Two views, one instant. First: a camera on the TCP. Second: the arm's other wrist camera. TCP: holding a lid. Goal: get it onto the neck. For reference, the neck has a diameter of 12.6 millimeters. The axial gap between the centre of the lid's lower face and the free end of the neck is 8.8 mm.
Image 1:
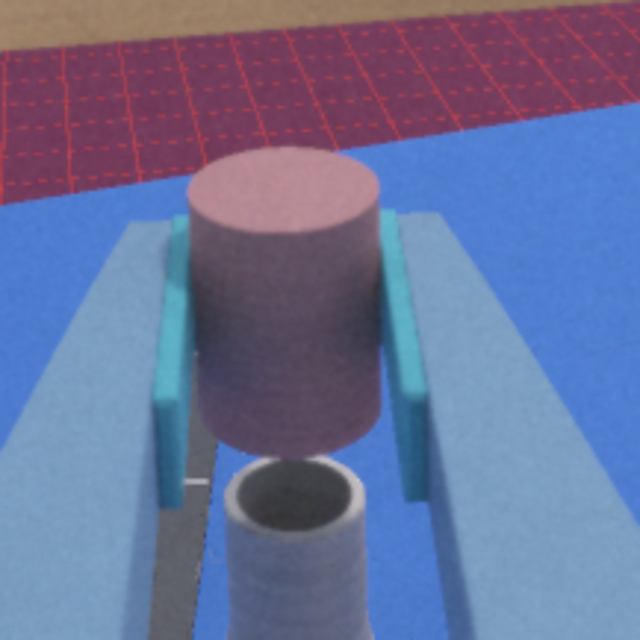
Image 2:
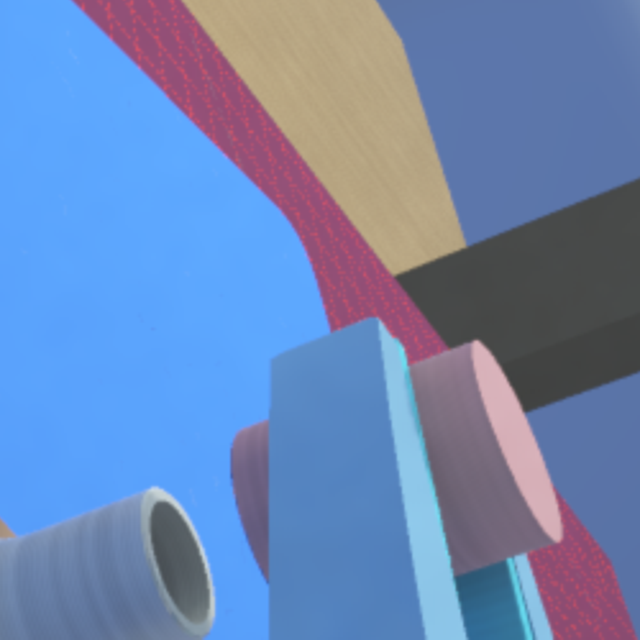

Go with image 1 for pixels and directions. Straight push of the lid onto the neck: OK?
Yes. It's lined up and straight, so guide it straight on.
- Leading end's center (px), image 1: (290, 406)
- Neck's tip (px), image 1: (294, 494)
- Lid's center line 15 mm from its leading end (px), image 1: (285, 251)
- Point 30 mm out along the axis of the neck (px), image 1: (284, 186)
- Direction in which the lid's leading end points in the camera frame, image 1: [0.03, 0.96, 0.29]
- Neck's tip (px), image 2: (180, 561)
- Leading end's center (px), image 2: (274, 524)
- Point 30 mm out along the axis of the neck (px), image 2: (520, 441)
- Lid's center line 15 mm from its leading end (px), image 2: (445, 464)
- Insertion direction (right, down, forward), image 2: [-0.85, 0.42, 0.31]
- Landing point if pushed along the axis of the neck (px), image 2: (179, 558)
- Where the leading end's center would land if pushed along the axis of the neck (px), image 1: (293, 492)
